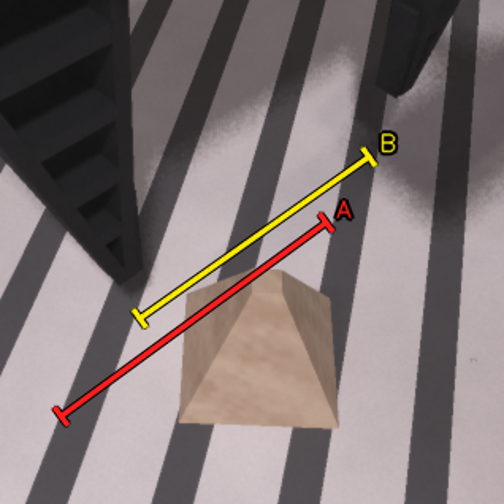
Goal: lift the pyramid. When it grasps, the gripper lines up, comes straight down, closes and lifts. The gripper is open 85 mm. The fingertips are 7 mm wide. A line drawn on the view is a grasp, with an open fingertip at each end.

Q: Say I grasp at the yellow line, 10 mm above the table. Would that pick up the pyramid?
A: No
